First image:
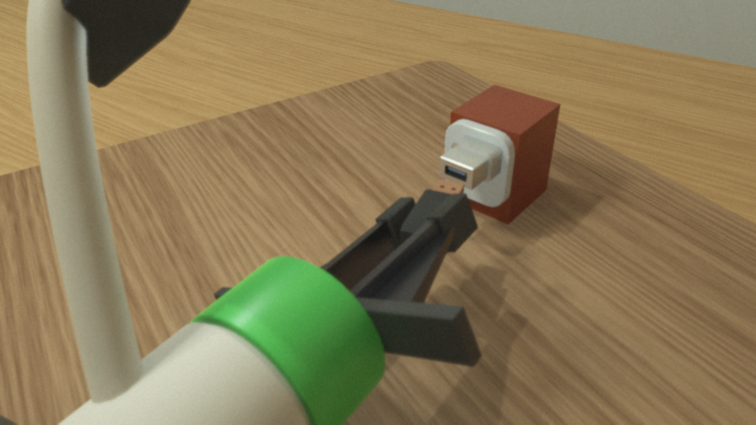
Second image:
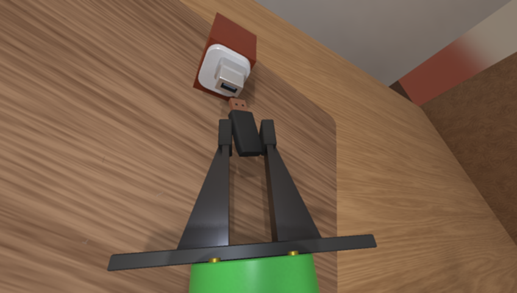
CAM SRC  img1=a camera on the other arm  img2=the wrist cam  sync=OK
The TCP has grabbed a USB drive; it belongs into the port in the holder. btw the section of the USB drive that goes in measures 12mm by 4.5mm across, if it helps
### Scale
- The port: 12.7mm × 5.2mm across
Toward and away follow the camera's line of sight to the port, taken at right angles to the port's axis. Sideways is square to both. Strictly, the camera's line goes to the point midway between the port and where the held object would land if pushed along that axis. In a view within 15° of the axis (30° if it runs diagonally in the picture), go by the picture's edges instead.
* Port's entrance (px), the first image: [455, 173]
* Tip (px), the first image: [451, 185]
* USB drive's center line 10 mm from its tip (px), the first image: [444, 196]
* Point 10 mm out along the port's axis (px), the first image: [443, 182]
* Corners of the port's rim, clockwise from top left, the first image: [444, 164], [467, 173], [466, 182], [444, 173]
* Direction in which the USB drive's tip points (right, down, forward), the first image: [0.40, -0.54, 0.74]
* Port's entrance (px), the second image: [228, 88]
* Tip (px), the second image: [236, 100]
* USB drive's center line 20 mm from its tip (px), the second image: [242, 123]
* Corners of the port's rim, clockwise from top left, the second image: [222, 82], [237, 89], [235, 93], [220, 87]
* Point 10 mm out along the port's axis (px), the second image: [227, 97]
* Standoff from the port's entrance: 12.8 mm
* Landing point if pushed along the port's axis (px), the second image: [237, 89]
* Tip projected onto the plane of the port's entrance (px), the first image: [467, 173]
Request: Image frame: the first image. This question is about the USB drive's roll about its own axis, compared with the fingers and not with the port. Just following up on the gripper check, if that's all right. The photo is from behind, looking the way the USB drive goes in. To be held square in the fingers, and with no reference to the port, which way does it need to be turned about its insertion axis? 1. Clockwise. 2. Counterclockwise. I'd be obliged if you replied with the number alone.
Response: 2
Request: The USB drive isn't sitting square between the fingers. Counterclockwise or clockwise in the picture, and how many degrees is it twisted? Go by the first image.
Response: Clockwise, 25°
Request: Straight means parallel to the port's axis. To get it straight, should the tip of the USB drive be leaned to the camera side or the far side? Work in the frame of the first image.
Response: Lean it 11° to the camera side.
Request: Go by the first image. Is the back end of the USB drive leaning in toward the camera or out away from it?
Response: toward
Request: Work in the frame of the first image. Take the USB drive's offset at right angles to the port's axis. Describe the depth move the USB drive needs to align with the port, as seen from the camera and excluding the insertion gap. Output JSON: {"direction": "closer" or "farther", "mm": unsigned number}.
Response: {"direction": "farther", "mm": 5.9}
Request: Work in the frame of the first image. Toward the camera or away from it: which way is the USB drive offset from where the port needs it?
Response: Toward
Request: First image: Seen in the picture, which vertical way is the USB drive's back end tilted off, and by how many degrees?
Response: Down, 13°
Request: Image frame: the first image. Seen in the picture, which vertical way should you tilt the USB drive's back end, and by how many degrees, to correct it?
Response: Up, 13°
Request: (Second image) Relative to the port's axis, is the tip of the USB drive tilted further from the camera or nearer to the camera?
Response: Nearer
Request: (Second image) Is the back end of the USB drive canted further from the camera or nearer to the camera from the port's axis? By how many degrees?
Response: Further, 5 degrees
